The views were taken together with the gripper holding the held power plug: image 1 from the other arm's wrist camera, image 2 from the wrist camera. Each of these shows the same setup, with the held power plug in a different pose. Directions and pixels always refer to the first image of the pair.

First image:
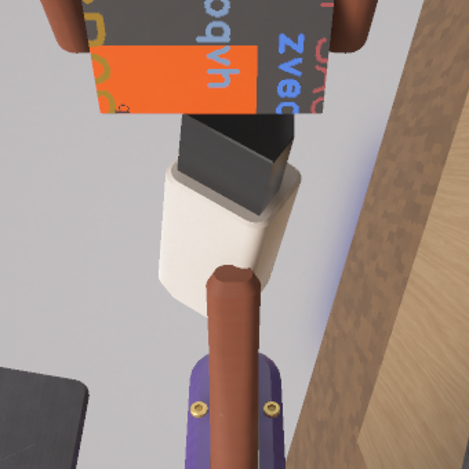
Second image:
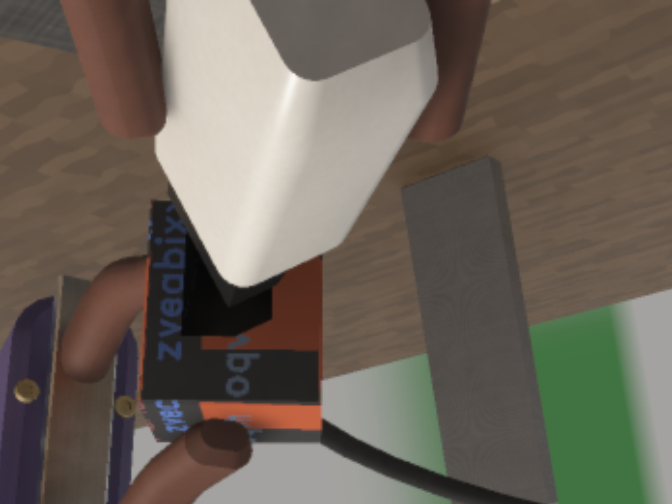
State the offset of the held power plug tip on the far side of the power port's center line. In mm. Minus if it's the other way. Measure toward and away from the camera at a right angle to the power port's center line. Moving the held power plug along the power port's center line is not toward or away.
2
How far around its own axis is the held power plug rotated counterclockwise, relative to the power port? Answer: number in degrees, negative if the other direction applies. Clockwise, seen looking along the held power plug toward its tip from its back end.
30
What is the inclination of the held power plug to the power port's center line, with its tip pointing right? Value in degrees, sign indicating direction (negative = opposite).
8
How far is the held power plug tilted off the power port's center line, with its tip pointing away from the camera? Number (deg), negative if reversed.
-11
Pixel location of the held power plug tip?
[246, 116]
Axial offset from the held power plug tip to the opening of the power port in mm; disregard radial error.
8 mm

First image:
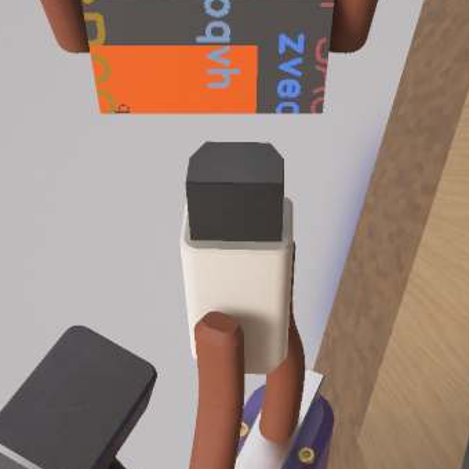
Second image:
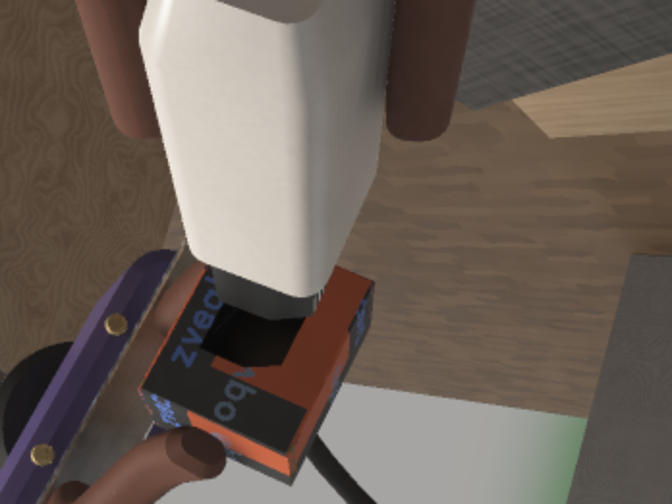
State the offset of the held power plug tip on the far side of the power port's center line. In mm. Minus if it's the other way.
5
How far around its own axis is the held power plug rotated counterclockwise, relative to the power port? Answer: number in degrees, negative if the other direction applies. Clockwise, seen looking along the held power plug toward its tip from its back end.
3
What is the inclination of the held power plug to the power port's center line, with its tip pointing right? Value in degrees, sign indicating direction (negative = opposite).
-1
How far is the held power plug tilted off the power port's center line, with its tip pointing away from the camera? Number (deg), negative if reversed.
0
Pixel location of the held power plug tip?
[236, 161]
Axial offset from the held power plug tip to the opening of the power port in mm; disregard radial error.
19 mm

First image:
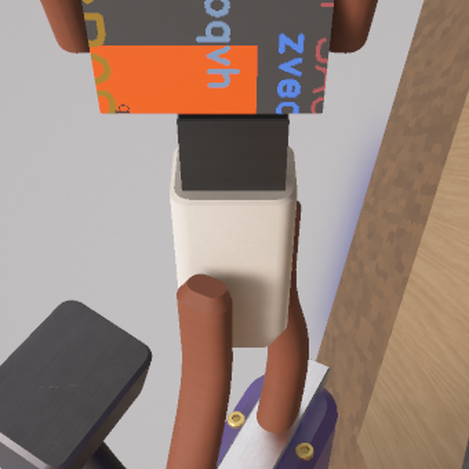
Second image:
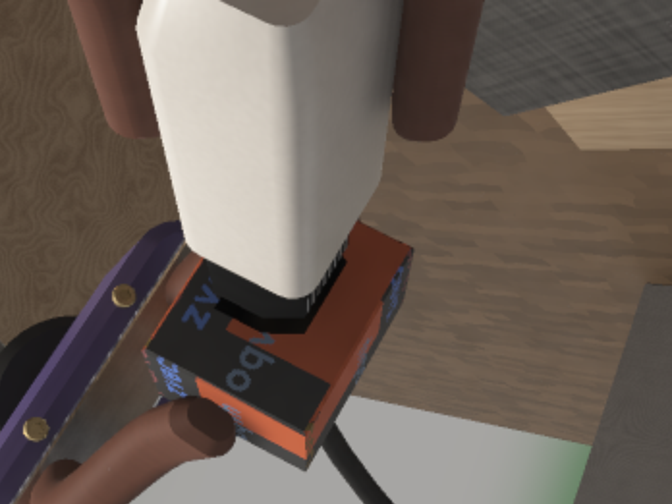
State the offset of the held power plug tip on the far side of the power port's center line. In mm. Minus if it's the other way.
0
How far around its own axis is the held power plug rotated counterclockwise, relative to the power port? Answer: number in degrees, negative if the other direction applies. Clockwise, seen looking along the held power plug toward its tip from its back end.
0
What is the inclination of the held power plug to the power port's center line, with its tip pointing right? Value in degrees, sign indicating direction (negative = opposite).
0
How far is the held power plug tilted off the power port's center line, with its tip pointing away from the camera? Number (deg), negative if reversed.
0
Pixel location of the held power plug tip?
[233, 97]
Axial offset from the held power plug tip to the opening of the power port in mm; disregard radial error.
4 mm

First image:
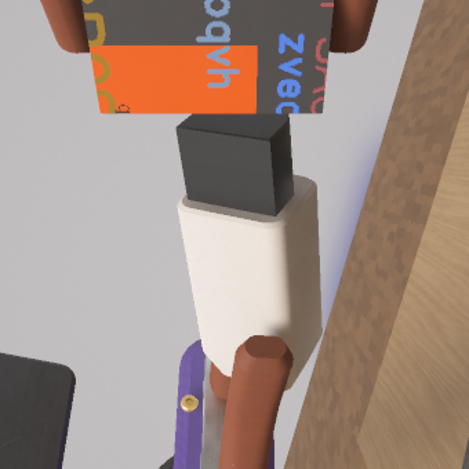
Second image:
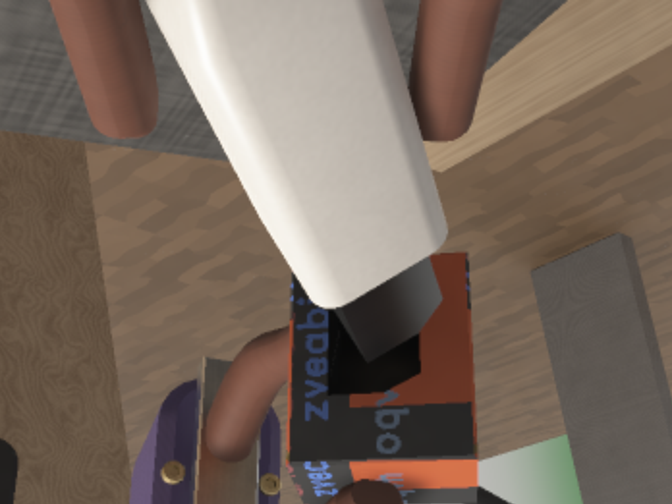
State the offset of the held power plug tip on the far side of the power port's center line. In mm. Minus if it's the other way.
1
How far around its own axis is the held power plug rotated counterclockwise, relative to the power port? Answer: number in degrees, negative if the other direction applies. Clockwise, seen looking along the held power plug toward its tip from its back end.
28
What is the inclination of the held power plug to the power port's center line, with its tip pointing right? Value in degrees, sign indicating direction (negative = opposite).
-6
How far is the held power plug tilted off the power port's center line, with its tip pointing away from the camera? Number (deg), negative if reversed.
9
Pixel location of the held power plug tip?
[238, 116]
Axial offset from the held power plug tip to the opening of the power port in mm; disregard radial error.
8 mm

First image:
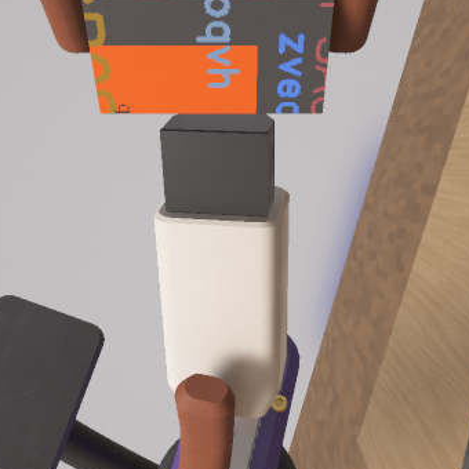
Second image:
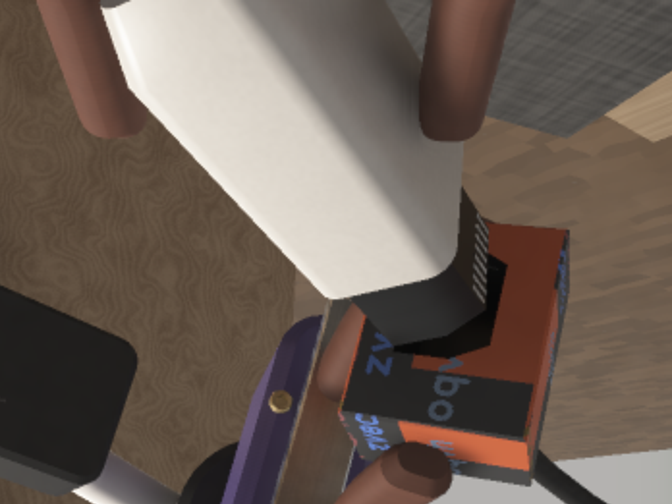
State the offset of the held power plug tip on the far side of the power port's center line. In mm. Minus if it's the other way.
0
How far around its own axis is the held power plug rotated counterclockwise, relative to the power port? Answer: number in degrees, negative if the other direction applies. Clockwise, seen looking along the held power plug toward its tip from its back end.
10
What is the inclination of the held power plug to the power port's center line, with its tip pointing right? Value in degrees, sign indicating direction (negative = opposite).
-1
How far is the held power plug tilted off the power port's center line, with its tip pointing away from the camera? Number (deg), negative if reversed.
18
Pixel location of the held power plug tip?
[220, 119]
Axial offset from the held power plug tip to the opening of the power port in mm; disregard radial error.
8 mm

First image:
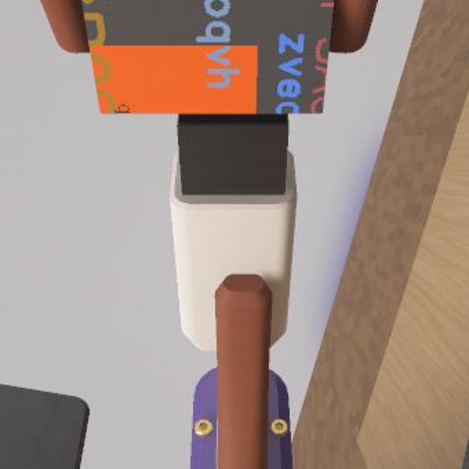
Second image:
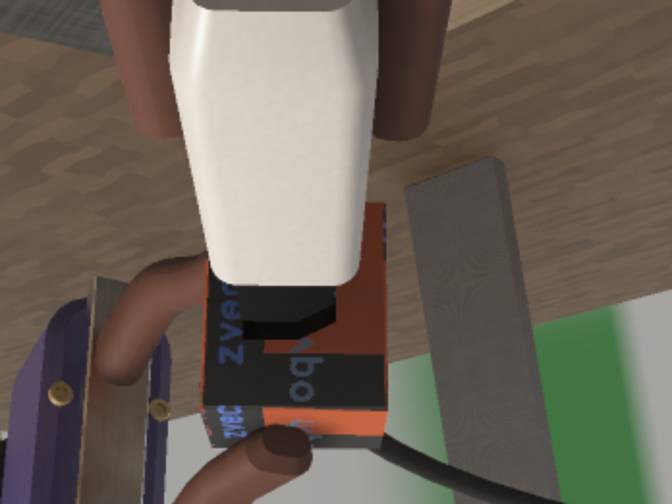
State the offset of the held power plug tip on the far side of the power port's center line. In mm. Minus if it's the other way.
0
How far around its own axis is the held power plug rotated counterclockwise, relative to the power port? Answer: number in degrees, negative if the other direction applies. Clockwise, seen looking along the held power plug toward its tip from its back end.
0
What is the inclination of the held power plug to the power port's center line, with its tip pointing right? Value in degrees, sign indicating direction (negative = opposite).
0
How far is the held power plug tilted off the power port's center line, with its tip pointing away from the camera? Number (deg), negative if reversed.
0
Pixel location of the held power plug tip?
[233, 102]
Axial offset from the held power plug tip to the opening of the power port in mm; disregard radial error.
5 mm
